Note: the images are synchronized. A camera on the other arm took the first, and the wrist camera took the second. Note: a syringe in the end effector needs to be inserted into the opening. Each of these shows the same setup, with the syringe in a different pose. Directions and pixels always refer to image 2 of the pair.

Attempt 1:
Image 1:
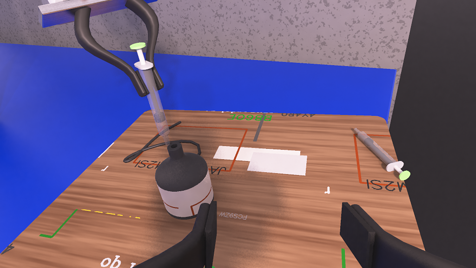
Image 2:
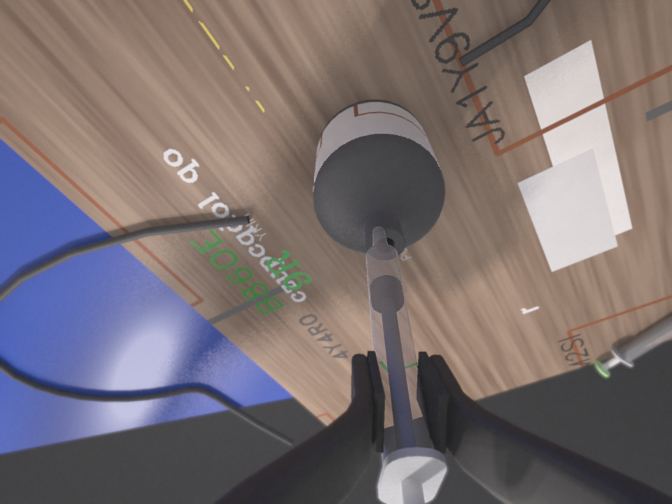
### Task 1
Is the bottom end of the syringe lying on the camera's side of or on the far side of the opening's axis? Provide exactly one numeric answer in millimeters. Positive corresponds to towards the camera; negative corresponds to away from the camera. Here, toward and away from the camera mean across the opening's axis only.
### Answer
6.5
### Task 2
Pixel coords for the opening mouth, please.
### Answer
(385, 245)
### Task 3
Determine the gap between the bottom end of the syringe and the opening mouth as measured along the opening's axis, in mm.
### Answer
0.6 mm

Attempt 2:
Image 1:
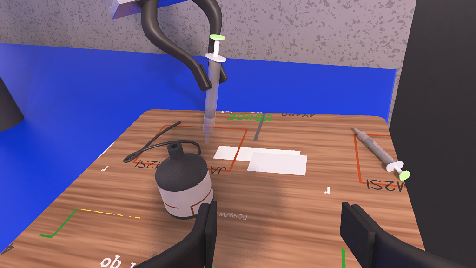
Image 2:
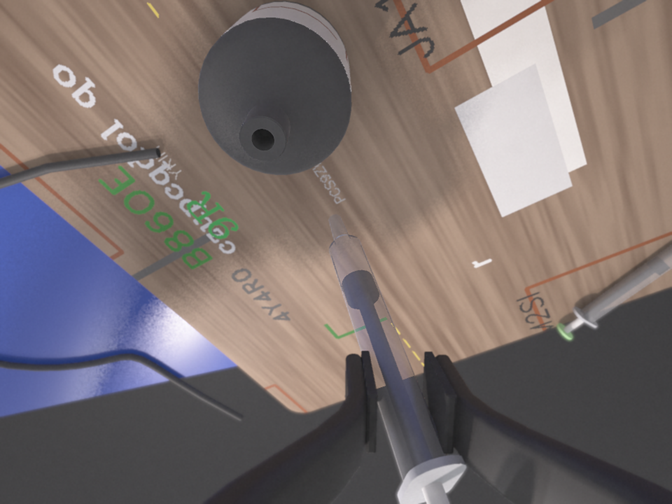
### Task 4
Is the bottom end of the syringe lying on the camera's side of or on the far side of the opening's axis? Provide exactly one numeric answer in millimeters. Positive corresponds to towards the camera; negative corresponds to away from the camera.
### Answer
-20.5
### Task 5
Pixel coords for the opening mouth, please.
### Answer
(263, 139)
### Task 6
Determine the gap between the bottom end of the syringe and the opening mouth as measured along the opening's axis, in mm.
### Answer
2.7 mm

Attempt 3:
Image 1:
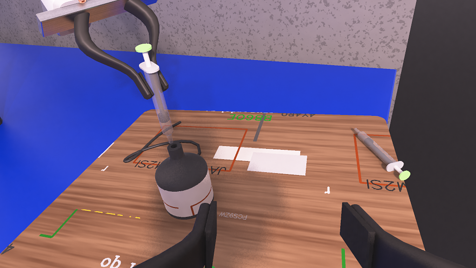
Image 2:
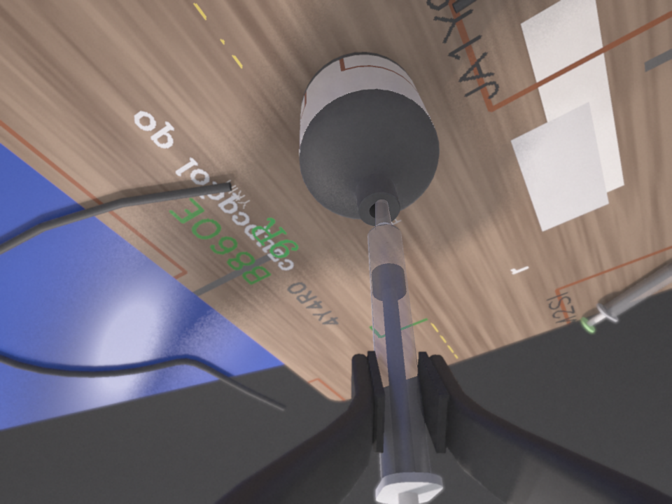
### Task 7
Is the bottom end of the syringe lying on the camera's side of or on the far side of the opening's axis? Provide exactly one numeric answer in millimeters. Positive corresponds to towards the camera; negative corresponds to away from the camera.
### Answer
4.0
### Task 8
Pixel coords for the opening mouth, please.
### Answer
(379, 210)
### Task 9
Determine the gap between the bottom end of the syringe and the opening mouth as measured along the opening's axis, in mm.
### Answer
2.3 mm
